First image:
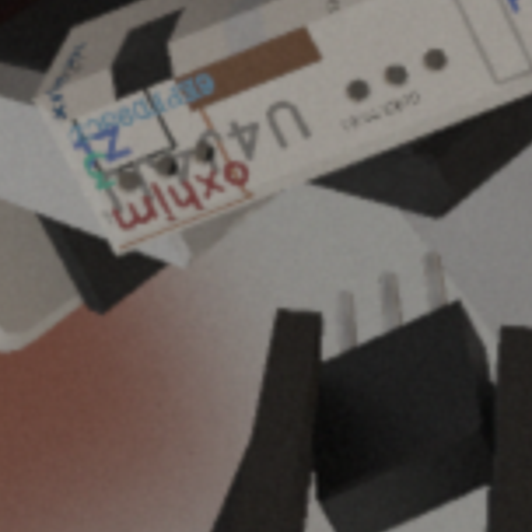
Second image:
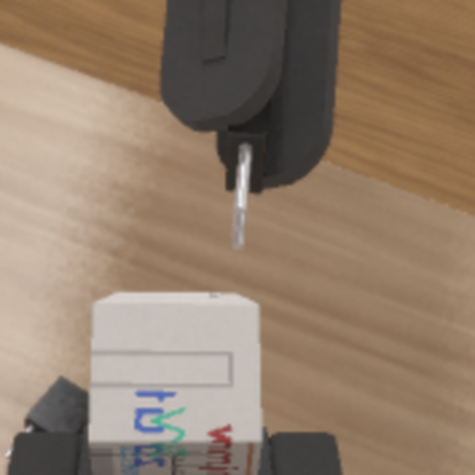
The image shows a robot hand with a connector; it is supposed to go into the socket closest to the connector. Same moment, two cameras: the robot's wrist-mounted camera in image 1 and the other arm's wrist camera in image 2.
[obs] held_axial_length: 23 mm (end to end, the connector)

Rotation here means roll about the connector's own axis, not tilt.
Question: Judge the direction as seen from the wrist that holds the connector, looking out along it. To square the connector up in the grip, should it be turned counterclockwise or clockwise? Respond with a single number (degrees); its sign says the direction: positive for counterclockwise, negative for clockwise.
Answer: -28.3
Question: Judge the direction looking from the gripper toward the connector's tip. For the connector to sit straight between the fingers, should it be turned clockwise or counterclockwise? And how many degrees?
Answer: 28.3° clockwise
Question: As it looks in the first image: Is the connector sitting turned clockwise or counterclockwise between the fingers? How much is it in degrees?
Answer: 28.3° counterclockwise
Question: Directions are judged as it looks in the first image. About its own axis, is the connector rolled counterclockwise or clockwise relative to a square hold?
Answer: counterclockwise
